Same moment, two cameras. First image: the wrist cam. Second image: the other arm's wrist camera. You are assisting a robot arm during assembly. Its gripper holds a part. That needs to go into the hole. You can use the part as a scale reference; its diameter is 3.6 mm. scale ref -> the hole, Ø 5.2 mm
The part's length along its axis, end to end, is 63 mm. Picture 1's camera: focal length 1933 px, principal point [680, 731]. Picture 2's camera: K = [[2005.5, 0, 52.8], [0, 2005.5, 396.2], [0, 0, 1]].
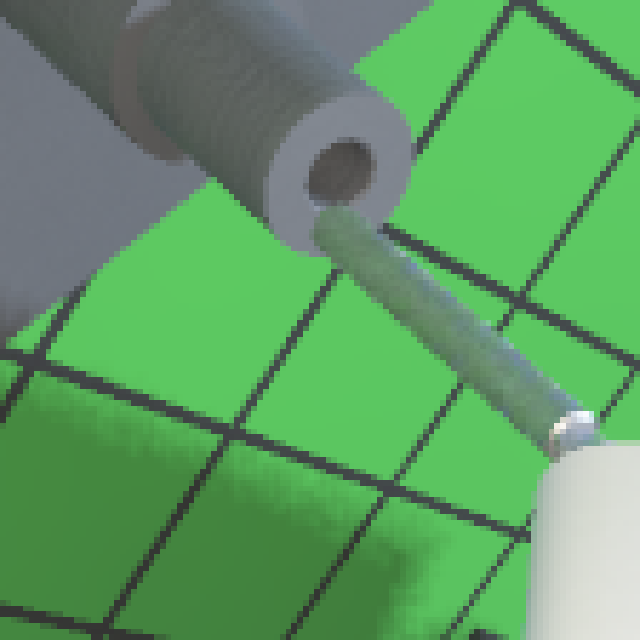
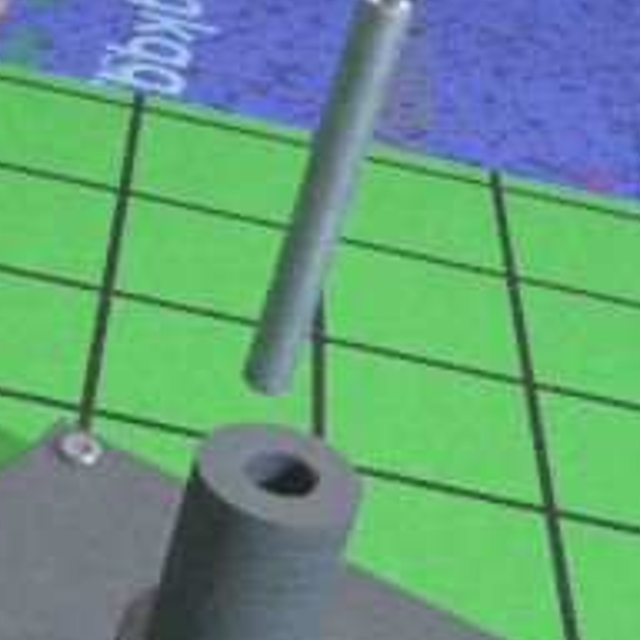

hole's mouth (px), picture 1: [341, 177]
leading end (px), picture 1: [333, 226]
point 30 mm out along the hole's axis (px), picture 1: [612, 417]
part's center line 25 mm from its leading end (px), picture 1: [542, 411]
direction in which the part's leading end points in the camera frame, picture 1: [-0.59, -0.58, 0.55]
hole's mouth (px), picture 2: [279, 471]
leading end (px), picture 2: [264, 385]
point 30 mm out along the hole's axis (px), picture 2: [399, 89]
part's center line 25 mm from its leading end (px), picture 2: [370, 51]
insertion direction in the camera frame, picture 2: [-0.19, 0.81, 0.55]
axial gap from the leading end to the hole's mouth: 4.9 mm
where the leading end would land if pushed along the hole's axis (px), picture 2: [248, 440]
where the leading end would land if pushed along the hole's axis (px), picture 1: [293, 190]
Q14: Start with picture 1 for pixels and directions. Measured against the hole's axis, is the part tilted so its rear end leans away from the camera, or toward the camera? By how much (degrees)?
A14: toward, 7°
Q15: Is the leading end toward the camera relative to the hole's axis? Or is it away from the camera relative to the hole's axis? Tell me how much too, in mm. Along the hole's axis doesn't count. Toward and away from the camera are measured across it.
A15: toward, 2.6 mm
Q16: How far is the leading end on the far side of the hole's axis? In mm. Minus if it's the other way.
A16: -2.6
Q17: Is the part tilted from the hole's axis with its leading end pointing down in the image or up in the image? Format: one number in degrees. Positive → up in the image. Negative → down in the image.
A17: -1
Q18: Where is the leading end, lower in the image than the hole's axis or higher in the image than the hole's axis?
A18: lower
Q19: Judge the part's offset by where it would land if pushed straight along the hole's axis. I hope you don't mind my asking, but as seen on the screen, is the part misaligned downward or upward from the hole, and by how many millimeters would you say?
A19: Downward, 2.9 mm
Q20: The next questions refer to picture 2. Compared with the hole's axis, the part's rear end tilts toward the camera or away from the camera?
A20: away
